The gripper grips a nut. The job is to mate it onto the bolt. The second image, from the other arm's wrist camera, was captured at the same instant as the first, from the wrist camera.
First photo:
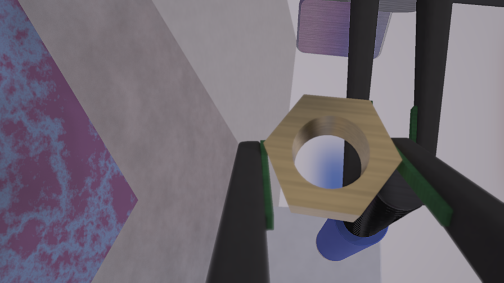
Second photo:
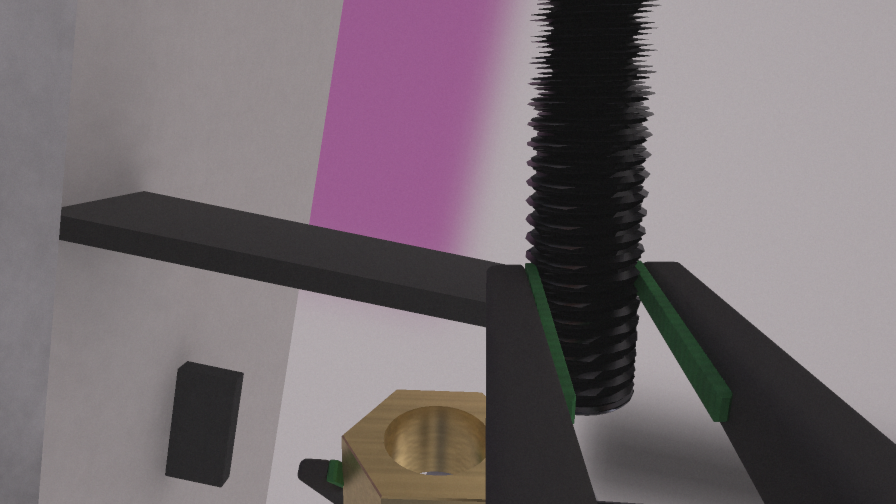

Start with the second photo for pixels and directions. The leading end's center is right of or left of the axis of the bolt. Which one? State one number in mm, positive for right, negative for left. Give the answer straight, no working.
-26.2
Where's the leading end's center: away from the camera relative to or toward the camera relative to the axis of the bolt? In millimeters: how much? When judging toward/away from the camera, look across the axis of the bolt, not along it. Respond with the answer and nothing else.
away, 0.6 mm
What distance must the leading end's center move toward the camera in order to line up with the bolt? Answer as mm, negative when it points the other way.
0.6
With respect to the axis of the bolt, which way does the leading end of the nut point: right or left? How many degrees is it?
right, 4 deg
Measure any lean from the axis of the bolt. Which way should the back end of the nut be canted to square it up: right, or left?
It should be canted right.
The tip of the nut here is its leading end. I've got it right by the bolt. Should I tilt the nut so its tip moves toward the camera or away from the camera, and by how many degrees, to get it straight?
Tip away from the camera, 4°
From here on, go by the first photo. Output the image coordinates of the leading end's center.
[327, 166]
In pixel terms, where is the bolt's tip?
[402, 181]
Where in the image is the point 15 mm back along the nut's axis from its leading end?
[330, 153]
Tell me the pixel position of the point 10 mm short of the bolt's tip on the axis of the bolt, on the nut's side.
[412, 172]
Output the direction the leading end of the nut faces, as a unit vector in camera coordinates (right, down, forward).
[0.15, 0.31, 0.94]
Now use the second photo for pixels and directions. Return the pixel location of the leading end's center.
[437, 438]
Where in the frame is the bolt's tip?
[578, 388]
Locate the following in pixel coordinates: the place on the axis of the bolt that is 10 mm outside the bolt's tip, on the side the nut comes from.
[576, 436]
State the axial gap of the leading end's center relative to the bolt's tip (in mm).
11.7 mm
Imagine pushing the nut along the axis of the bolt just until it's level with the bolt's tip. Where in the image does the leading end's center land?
[435, 384]
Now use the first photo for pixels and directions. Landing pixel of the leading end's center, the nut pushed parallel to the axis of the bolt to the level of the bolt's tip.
[323, 176]
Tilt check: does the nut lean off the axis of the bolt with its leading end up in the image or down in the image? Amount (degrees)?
up, 4 deg
